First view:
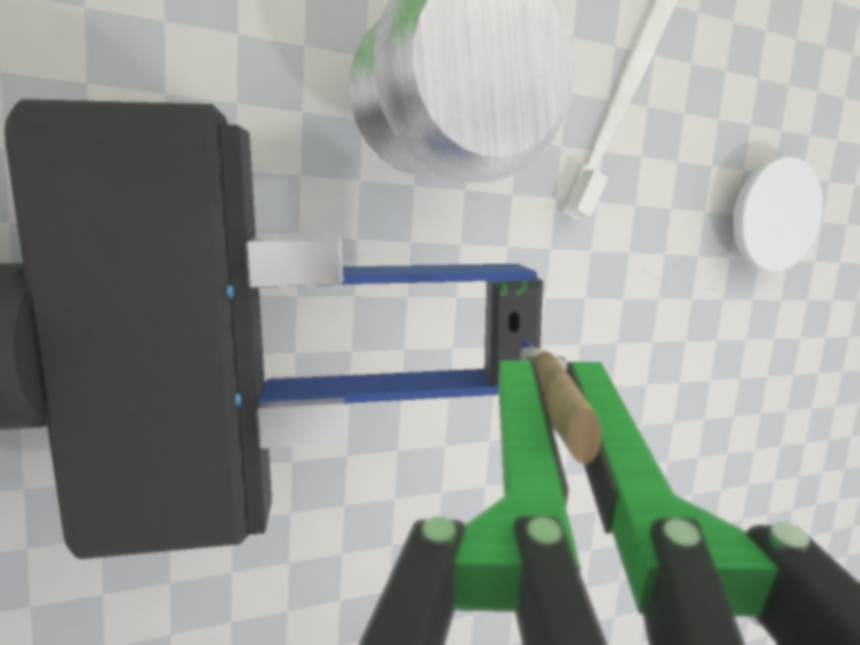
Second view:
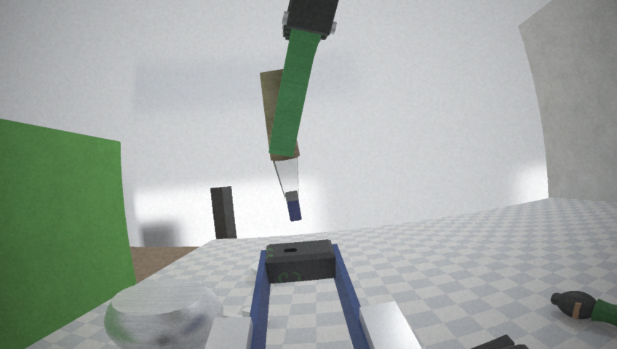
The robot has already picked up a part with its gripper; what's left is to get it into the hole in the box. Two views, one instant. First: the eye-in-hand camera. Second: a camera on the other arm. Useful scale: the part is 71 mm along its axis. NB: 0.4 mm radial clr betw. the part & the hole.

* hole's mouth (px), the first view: (514, 322)
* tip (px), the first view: (525, 350)
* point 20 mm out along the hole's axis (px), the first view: (527, 338)
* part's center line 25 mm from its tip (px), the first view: (539, 370)
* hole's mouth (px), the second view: (290, 250)
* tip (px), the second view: (296, 219)
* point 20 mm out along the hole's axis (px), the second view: (286, 216)
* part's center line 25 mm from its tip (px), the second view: (288, 173)
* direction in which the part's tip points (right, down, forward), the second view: [0.13, 0.91, 0.39]
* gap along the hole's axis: 17.5 mm
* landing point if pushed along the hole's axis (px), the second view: (298, 249)
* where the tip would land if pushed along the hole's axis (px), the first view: (514, 335)
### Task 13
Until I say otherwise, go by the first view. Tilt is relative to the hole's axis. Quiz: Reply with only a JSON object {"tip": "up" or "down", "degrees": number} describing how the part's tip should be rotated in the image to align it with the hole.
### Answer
{"tip": "up", "degrees": 4}
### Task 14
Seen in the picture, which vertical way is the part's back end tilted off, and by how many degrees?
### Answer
Up, 4°
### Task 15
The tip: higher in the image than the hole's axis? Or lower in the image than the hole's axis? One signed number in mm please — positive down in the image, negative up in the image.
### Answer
4.4
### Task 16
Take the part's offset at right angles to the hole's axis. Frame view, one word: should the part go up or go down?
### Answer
up
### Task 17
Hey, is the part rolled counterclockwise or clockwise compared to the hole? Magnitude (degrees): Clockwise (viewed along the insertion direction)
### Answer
0°
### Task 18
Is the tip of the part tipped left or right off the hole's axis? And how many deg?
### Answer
4° right
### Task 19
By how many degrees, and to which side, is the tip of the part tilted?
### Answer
4° to the right
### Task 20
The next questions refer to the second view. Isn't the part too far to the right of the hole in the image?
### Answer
Yes
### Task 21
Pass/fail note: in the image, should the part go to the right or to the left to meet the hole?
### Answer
To the left
